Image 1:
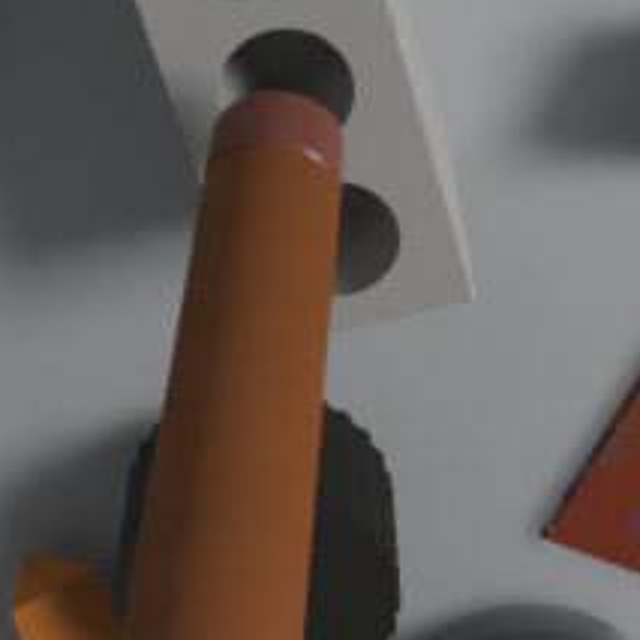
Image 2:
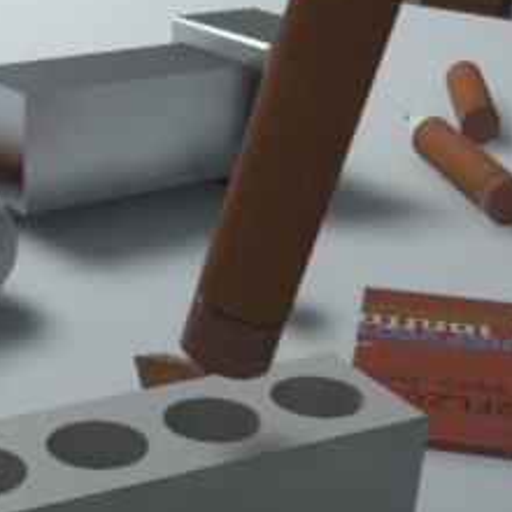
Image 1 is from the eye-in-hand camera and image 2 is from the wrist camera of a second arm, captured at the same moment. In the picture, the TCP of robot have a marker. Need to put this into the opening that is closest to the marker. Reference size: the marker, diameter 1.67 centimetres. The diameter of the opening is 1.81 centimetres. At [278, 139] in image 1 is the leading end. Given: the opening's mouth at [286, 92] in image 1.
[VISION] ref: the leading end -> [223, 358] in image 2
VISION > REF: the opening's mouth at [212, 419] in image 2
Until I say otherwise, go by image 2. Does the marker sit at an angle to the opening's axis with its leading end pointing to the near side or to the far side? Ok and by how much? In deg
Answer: 0 degrees

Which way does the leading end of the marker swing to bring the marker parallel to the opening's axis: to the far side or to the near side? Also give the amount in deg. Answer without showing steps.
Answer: 0 degrees

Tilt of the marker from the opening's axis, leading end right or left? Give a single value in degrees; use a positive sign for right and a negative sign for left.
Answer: -13

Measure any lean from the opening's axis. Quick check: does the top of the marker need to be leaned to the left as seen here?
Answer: Yes.

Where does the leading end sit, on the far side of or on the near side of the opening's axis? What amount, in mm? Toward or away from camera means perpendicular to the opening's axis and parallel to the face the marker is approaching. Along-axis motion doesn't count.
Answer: 0.6 mm to the near side

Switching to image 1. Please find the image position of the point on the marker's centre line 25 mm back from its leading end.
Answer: [260, 274]

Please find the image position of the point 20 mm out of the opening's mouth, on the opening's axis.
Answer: [284, 159]

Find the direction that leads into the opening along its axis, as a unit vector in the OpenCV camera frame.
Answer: [0.07, -0.45, 0.89]

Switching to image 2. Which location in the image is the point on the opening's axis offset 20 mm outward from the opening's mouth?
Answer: [219, 317]

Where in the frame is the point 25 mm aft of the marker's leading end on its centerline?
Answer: [267, 228]

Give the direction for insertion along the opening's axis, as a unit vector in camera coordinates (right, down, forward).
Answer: [-0.04, 0.86, 0.50]

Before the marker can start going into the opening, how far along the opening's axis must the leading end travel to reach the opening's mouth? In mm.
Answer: 12.4 mm

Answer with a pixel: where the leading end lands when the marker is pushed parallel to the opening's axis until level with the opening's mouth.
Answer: [218, 421]

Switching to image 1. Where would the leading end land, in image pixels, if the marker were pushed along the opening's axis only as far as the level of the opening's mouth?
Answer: [279, 98]
